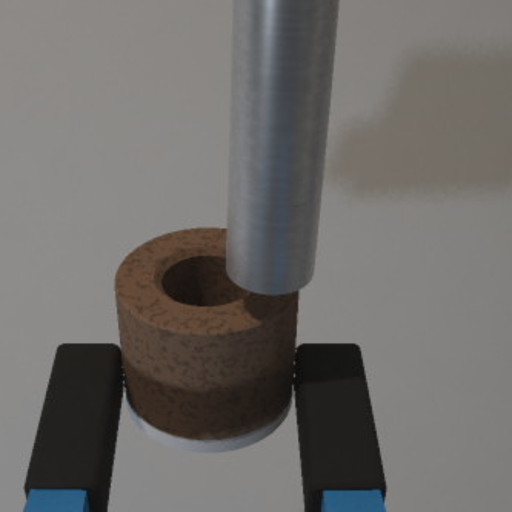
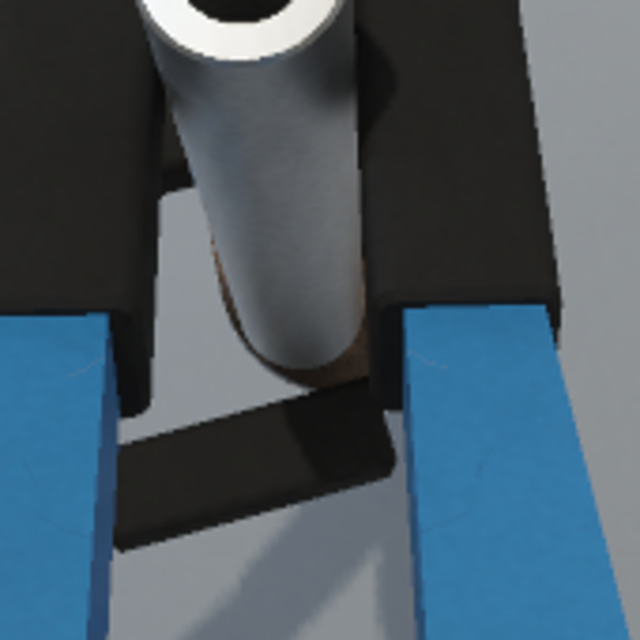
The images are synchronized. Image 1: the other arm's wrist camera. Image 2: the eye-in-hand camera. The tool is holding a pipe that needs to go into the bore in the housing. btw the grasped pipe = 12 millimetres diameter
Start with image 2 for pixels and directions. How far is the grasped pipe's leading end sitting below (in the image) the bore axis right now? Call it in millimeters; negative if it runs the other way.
10

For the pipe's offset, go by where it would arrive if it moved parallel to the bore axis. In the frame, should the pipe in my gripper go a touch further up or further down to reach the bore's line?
up

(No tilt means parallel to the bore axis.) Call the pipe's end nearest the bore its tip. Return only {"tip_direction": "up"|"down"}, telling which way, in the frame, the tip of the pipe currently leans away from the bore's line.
{"tip_direction": "up"}

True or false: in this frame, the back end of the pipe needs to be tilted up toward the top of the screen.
True

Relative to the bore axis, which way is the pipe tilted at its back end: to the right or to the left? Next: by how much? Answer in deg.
Left, 1 degree
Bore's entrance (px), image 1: (206, 274)
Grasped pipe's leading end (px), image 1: (270, 267)
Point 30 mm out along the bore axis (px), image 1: (203, 83)
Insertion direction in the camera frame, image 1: [0.00, 0.75, 0.66]
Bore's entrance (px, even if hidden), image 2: (344, 220)
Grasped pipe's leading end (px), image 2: (301, 307)
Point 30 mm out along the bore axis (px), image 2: (347, 129)
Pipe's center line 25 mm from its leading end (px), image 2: (291, 251)
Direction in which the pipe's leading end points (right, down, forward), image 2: [0.03, 0.32, 0.95]
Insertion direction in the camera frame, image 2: [0.01, 0.35, 0.94]
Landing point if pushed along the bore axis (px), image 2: (301, 321)
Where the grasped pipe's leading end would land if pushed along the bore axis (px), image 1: (268, 303)

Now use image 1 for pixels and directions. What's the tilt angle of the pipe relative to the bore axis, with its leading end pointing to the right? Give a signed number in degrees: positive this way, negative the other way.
-1
